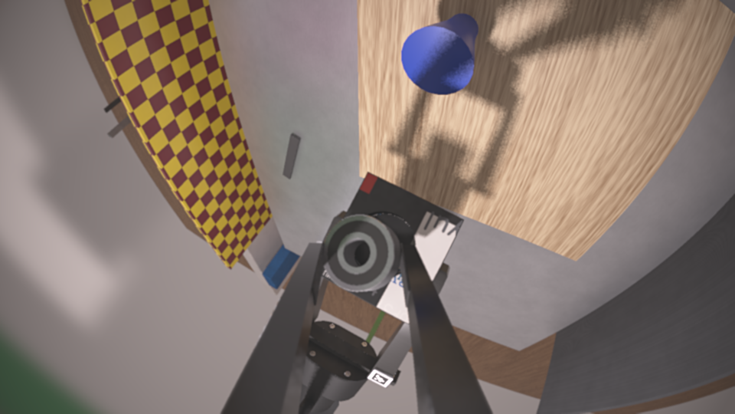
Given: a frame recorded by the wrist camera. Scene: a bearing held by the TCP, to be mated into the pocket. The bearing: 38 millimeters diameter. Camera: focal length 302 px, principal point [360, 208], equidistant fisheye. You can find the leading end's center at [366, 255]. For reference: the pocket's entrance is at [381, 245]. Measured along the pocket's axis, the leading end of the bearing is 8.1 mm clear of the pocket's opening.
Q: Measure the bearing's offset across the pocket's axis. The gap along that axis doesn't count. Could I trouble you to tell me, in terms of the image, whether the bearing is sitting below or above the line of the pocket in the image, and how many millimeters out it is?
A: Below, 5.3 mm
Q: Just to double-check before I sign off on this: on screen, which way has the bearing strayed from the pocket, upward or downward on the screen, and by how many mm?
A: Downward, 5.3 mm
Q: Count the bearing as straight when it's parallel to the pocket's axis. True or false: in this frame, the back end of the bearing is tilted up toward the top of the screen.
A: True
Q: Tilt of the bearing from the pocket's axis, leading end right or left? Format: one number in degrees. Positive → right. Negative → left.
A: 11
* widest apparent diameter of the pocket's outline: 68 px
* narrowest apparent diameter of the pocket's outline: 67 px
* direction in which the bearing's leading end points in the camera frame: [0.36, 0.22, 0.91]
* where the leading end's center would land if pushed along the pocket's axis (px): [368, 254]
